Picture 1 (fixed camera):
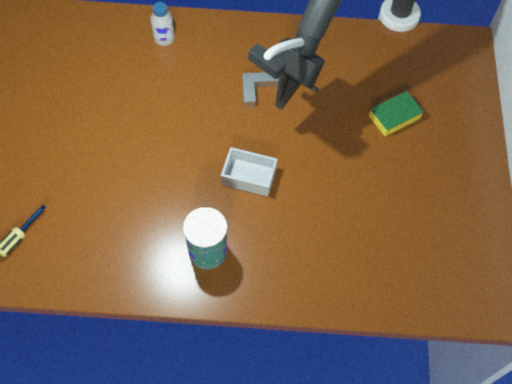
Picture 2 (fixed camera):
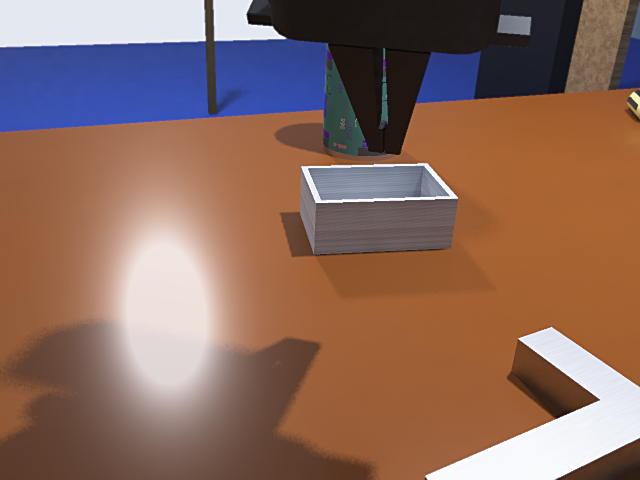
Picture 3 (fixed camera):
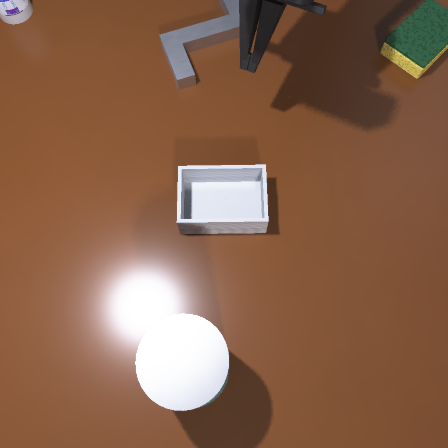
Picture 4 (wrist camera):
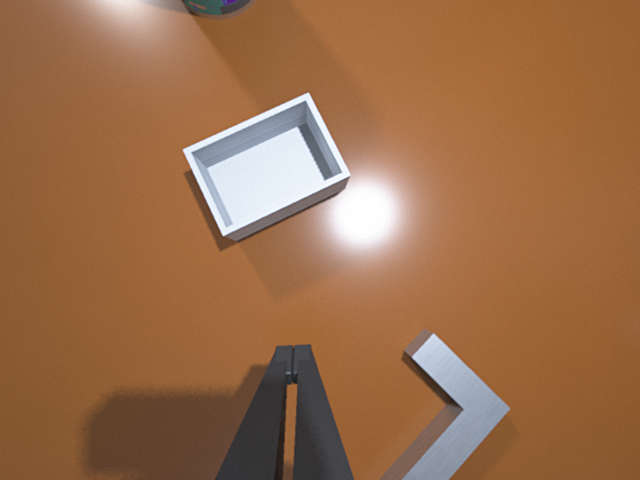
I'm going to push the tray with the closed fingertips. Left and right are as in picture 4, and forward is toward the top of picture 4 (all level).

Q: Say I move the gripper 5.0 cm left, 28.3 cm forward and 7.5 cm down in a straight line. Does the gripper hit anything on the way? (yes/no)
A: yes
